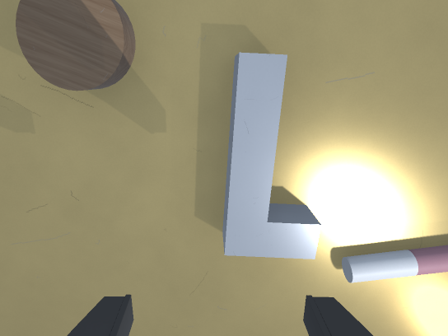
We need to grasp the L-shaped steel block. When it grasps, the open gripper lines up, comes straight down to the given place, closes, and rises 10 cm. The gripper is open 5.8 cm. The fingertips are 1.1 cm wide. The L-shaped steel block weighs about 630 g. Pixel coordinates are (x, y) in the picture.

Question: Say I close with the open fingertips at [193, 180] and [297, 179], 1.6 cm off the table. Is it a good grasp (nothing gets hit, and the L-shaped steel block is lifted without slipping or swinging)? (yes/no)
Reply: yes
